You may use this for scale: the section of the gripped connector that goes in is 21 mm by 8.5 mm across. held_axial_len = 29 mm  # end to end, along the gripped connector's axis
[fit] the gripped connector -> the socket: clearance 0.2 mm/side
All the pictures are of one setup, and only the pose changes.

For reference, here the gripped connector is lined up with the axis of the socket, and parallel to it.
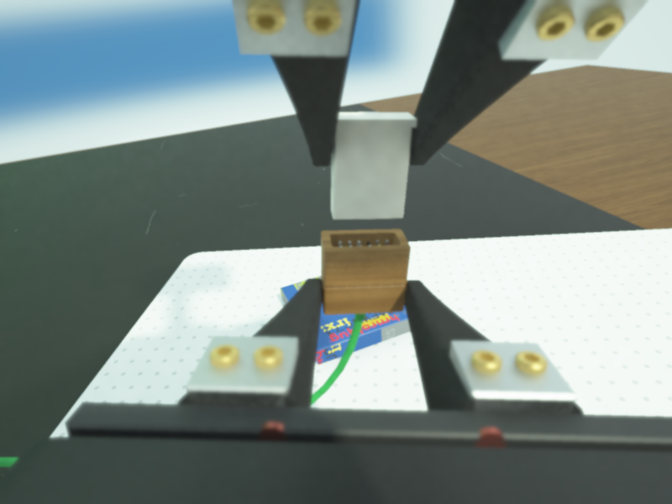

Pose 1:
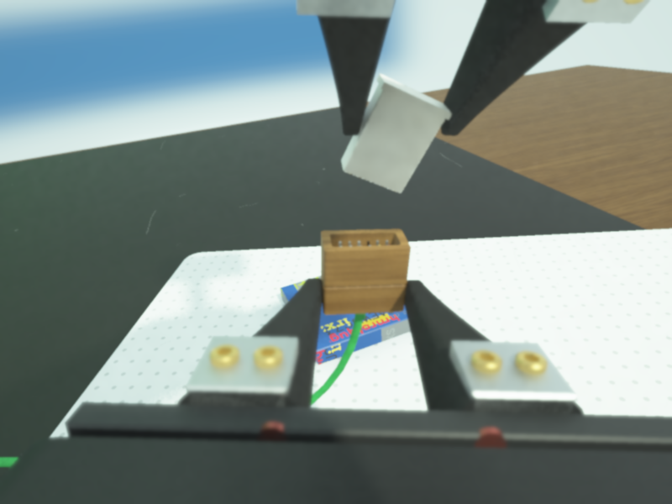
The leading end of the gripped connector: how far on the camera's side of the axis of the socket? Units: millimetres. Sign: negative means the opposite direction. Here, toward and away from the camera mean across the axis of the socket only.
-14.6
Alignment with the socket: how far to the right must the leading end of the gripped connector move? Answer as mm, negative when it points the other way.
-0.7
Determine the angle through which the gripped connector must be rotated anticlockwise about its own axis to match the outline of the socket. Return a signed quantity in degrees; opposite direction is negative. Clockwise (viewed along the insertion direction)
1
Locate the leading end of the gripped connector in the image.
[370, 177]
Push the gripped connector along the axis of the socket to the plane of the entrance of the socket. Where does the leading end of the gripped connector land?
[368, 220]
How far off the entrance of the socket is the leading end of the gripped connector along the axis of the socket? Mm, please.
15.4 mm
